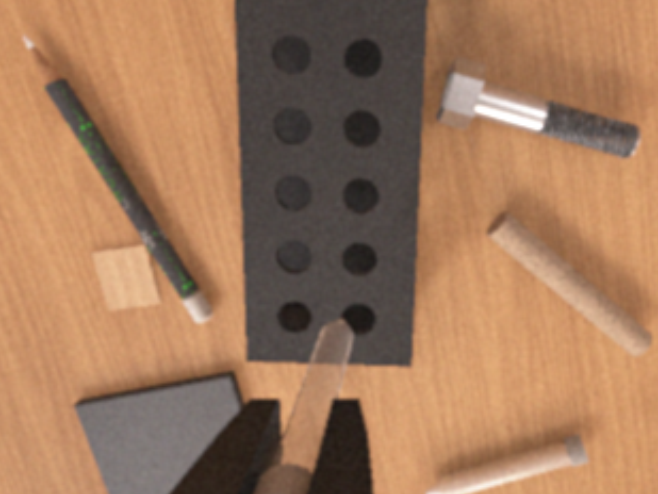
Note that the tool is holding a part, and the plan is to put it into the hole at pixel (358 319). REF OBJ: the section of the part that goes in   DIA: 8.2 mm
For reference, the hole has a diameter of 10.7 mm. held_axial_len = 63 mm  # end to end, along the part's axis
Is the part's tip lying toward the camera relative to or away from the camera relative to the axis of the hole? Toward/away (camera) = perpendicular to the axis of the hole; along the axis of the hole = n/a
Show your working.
Tip at x=340, y=322, hole at x=358, y=319
Gap along the axis ≈ 19.7 mm
Pushed straight in, it lands at x=350, y=292
Its miss has a component of 24.4 px toward the camera
Scale that way ≈ 3.05 px/mm
Offset = 24.4 / 3.05 = 8.0 mm
Final answer: toward

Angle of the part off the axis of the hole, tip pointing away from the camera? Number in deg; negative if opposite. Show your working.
Tip at x=340, y=322
50 mm back along its center line: x=299, y=458
If it were straight, that would be at x=299, y=458
The difference has a component of 0.2 px toward the camera
At about 4.98 px/mm, that's 0.2 / 4.98 = 0.0 mm
Its back end leans asin(0.0 / 50) = 0° that way
Final answer: 0
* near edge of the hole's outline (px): x=362, y=303
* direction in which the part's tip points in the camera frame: [-0.01, -0.22, 0.98]
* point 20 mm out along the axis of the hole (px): x=350, y=354
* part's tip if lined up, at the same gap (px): x=350, y=353
